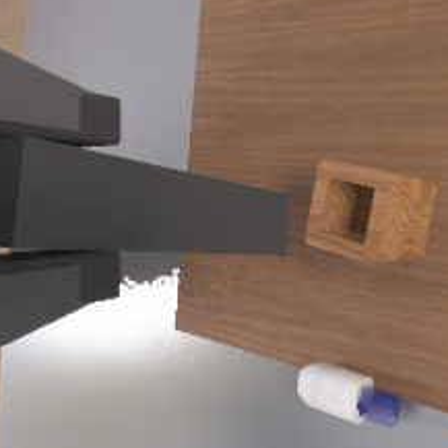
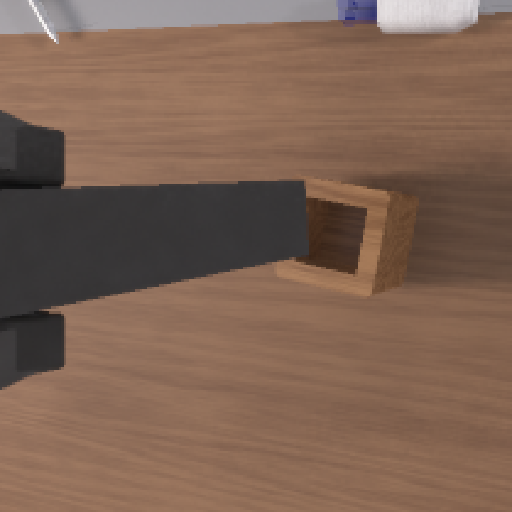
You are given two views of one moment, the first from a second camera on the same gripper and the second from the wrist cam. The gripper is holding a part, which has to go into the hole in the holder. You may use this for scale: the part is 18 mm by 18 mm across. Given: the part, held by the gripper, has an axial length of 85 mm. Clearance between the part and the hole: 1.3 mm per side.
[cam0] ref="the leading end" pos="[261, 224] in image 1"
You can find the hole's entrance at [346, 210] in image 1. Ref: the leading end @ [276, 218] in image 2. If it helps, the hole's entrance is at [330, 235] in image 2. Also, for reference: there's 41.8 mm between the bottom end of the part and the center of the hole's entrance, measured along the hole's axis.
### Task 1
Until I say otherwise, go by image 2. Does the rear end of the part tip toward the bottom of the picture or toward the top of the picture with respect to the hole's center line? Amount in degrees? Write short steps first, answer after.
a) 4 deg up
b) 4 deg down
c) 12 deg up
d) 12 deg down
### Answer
Leading end at [276, 218]
50 mm back along its center line: [114, 236]
If it were straight, that would be at [152, 216]
The difference has a component of 18.2 px toward the bottom of the picture
At about 5.59 px/mm, that's 18.2 / 5.59 = 3.3 mm
Its rear end leans asin(3.3 / 50) = 4° that way, so its leading end points toward the top of the picture
=> b
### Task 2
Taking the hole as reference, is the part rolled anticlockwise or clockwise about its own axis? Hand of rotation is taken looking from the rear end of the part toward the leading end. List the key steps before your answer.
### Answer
Across its leading end, its midline runs from [274, 181] to [278, 254]
Matched to the hole, that would run from [280, 181] to [272, 253]
So it's rolled about 12° anticlockwise
=> anticlockwise
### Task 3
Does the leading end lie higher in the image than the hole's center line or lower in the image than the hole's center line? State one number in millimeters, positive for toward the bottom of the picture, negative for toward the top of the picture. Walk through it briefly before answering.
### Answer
Leading end at [276, 218], hole at [330, 235]
Gap along the axis ≈ 41.8 mm
Pushed straight in, it lands at [336, 218]
Its miss has a component of 16.9 px toward the top of the picture
Scale that way ≈ 3.28 px/mm
Offset = 16.9 / 3.28 = 5.2 mm
=> -5.2
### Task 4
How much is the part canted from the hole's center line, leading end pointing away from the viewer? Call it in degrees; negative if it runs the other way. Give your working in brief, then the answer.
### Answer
Leading end at [276, 218]
50 mm back along its center line: [114, 236]
If it were straight, that would be at [152, 216]
The difference has a component of 42.0 px away from the viewer
At about 4.65 px/mm, that's 42.0 / 4.65 = 9.0 mm
Its rear end leans asin(9.0 / 50) = 10° that way, so its leading end points toward the viewer
=> -10
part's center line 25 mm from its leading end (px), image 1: [209, 217]
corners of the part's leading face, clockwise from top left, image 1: [238, 194], [289, 194], [285, 255], [234, 252]
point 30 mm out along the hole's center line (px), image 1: [292, 208]
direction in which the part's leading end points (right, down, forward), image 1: [0.39, 0.11, 0.92]
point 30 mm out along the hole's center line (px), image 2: [289, 237]
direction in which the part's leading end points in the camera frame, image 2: [0.50, -0.11, 0.86]
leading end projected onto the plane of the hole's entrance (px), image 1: [341, 224]
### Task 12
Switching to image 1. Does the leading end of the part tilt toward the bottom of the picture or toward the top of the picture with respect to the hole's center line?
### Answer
down
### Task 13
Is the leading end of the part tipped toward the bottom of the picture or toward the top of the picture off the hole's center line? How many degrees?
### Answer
4 deg down
